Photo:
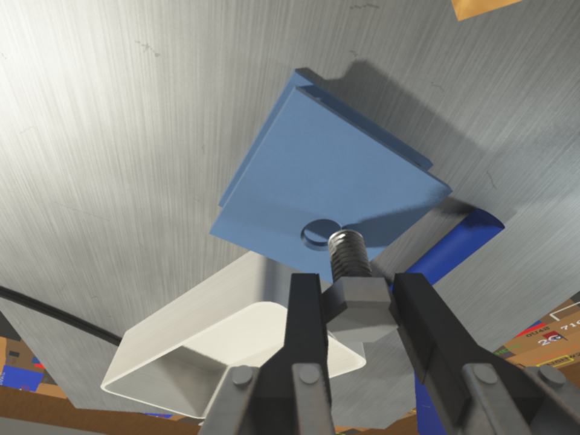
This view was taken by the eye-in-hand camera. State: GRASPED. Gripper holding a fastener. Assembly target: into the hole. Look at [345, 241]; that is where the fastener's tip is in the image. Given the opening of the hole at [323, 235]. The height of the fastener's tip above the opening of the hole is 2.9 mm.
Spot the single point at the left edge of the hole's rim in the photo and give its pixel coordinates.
[304, 238]

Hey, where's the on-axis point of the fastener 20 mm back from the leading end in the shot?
[352, 277]

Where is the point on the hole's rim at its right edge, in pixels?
[342, 232]

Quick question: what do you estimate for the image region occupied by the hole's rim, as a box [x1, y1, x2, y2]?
[304, 221, 342, 248]

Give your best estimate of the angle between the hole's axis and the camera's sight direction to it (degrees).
44

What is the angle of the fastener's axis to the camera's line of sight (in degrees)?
46

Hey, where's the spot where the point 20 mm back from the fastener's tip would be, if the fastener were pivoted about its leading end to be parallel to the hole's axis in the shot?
[352, 277]

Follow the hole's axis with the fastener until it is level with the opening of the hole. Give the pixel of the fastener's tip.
[344, 236]

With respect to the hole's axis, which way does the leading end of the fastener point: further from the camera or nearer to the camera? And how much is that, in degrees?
0°

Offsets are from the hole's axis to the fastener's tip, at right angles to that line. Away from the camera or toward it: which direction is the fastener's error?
Away from the camera.
